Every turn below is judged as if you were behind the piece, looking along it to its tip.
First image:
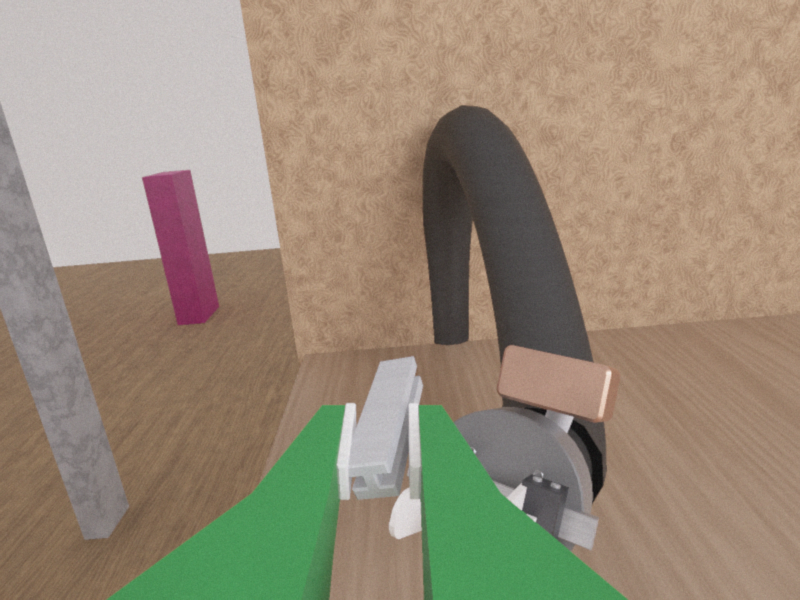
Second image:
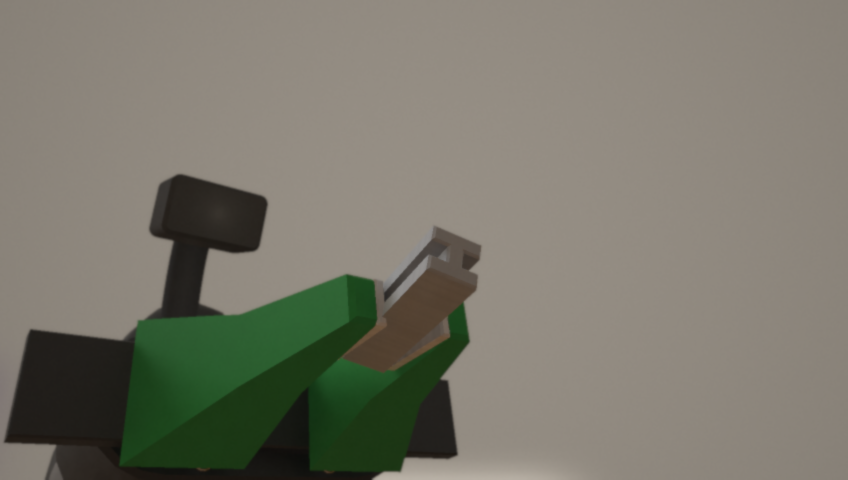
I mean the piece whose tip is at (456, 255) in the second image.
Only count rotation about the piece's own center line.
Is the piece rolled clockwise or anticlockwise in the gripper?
Anticlockwise
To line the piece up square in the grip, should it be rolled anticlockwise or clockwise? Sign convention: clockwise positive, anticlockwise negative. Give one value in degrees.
16.4
